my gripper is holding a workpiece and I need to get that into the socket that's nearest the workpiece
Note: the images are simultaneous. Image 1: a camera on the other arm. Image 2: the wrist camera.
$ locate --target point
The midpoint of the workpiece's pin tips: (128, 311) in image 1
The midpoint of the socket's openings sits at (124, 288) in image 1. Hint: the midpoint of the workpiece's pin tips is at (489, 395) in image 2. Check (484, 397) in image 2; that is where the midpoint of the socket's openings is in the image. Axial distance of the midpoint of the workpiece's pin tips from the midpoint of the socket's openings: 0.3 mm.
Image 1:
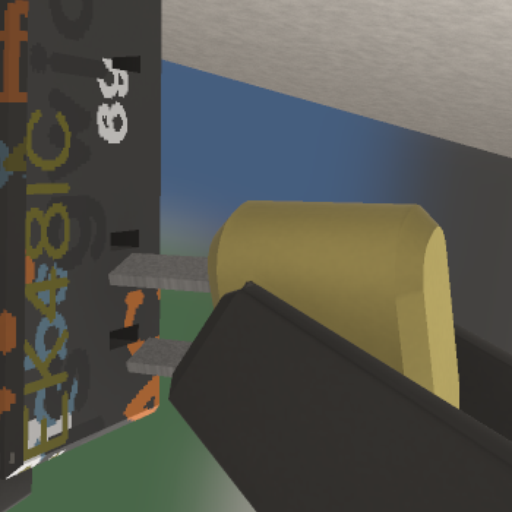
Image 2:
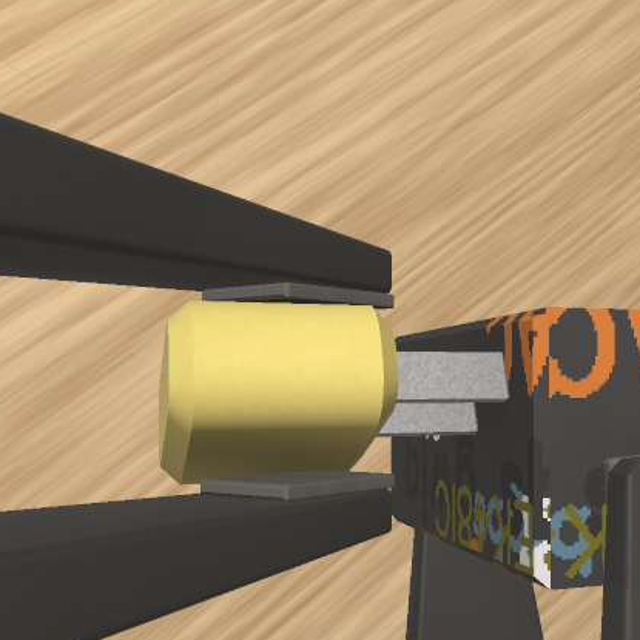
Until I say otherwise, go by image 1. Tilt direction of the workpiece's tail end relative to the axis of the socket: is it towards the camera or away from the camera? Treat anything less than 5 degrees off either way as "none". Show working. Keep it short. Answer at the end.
Tip at (128, 311)
30 mm back along its center line: (346, 331)
If it were straight, that would be at (346, 331)
The difference has a component of 0.0 px towards the camera
At about 2.7 px/mm, that's 0.0 / 2.7 = 0.0 mm
Its tail end leans asin(0.0 / 30) = 0° that way
Final answer: none
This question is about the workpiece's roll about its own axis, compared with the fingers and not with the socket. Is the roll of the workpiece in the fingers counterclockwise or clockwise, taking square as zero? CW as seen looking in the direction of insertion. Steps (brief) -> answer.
Across its tip, its midline runs from (118, 263) to (137, 358)
Square in the fingers, that would run from (128, 258) to (127, 365)
So it's rolled about 21° counterclockwise
Final answer: counterclockwise
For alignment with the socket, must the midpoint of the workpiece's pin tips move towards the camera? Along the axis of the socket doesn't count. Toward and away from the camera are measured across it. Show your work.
Image 1: tip at (128, 311), socket at (124, 288)
Image 2: tip at (489, 395), socket at (484, 397)
Let g be the gap along the axis, d the offset away from image 1's camera, and s the offset downward in image 1
s ≈ 3.0 mm
In image 1 it looks 0.7 mm out along the axis: 0.85 g + 0.52 d - 0.01 s = 0.7
In image 2 it looks -0.2 mm across the axis (down is positive): -0.99 d + 0.17 s = -0.2
Solving: g = 0.4 mm, d = 0.7 mm
Final answer: yes
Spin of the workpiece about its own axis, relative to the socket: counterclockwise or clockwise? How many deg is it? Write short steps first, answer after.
Across its tip, its midline runs from (118, 263) to (137, 358)
Matched to the socket, that would run from (128, 258) to (127, 365)
So it's rolled about 21° counterclockwise
Final answer: 21 degrees counterclockwise
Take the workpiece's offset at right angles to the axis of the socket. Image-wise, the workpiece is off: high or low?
Low
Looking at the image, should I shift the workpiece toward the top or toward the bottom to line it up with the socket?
Shift it toward the top of the image.
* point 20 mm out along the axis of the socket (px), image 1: (264, 299)
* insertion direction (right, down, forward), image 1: [-0.88, 0.01, 0.48]
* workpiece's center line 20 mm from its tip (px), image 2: (341, 396)
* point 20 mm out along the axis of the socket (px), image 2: (338, 398)
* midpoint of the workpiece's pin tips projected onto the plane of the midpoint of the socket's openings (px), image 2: (492, 395)
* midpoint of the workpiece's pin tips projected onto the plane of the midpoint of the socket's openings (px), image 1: (125, 311)
